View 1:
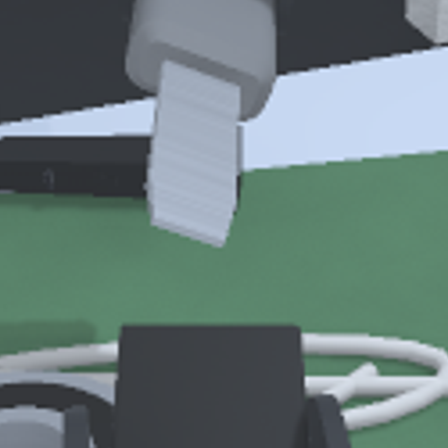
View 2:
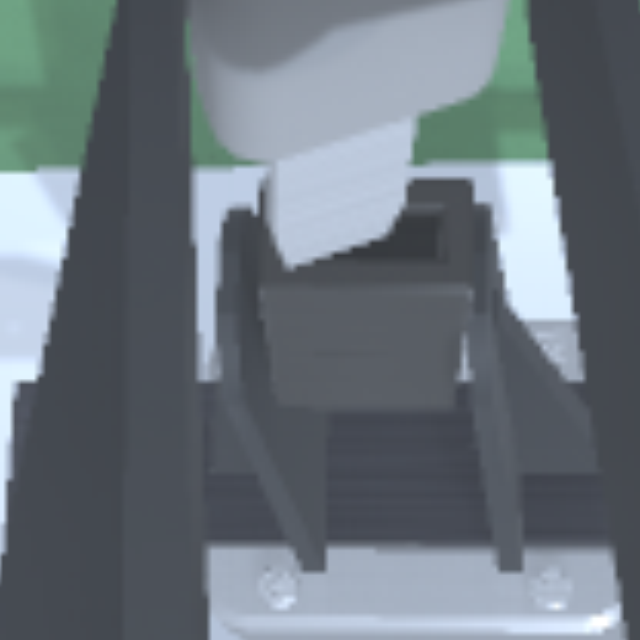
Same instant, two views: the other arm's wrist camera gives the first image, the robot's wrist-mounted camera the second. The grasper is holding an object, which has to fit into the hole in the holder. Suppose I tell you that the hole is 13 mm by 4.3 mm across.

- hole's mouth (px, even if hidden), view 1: (210, 359)
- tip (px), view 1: (188, 233)
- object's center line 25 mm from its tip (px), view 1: (196, 122)
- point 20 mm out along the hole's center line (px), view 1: (210, 247)
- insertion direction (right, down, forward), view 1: [-0.01, 0.71, -0.70]
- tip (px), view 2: (335, 246)
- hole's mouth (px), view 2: (366, 232)
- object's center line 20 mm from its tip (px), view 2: (340, 159)
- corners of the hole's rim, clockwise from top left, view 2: (292, 207), (440, 209), (441, 257), (291, 255)
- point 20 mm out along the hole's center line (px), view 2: (367, 161)
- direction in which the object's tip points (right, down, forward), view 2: [0.00, 0.46, 0.89]
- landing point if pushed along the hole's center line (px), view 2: (336, 294)
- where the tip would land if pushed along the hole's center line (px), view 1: (186, 318)

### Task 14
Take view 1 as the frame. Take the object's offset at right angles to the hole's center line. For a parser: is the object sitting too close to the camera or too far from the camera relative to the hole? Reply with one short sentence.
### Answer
It is too close to the camera.

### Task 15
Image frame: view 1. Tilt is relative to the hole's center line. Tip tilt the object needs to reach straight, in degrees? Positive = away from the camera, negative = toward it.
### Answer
+2°

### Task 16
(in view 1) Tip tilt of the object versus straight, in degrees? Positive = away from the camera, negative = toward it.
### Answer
-2°

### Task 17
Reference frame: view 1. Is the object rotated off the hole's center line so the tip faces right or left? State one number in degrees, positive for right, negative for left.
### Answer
-2

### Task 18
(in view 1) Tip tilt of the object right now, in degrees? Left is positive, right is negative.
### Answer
+2°

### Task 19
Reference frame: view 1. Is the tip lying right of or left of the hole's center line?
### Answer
left

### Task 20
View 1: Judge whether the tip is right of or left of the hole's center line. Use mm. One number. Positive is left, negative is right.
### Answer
2.6

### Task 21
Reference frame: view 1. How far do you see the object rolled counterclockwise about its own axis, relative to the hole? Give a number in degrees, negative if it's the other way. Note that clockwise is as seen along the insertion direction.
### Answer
20

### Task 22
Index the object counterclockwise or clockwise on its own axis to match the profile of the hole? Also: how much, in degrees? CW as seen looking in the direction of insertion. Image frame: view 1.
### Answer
20° clockwise
